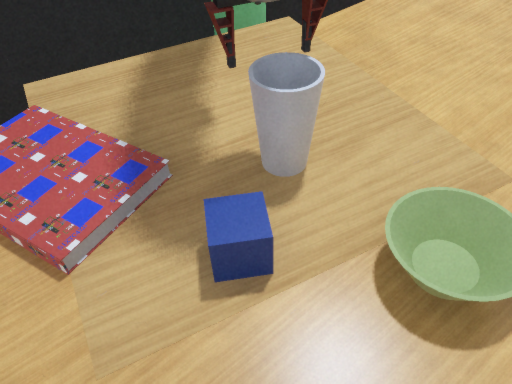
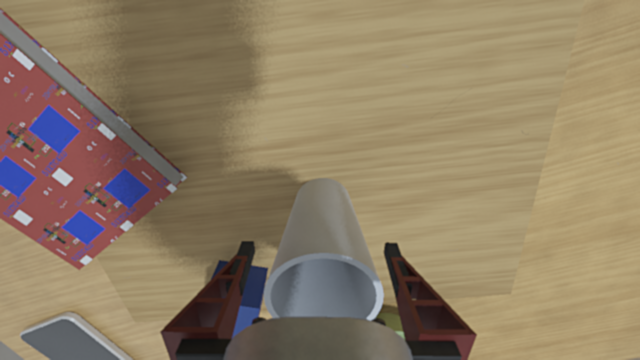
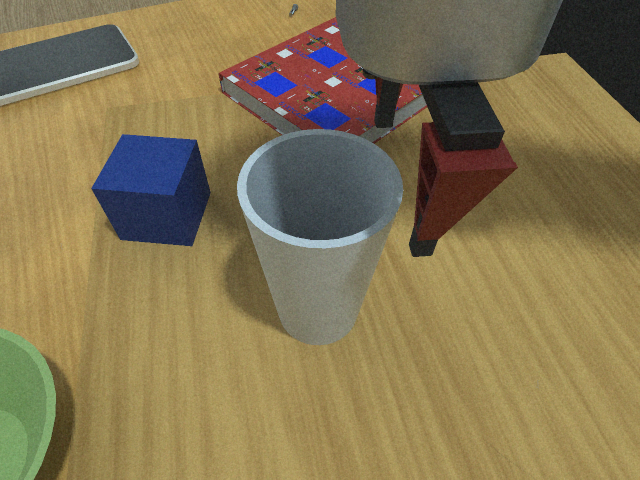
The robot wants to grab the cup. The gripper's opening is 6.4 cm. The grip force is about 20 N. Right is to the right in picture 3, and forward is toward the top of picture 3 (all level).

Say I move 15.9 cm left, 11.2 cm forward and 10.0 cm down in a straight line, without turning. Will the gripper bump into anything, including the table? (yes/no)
yes
